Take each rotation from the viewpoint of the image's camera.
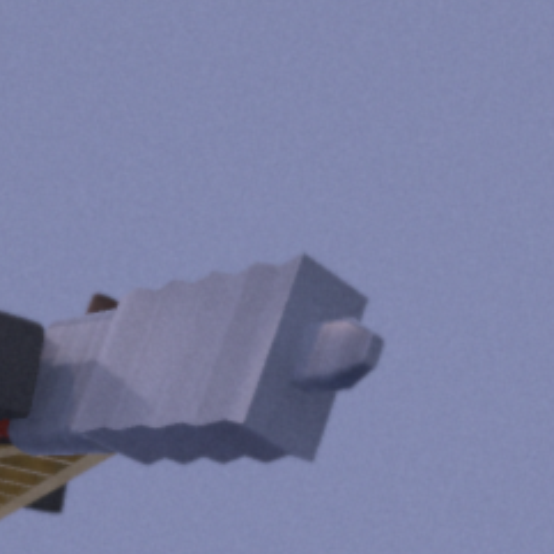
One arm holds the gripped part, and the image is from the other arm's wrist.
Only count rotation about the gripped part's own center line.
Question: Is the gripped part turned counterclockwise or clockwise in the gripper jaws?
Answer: Clockwise
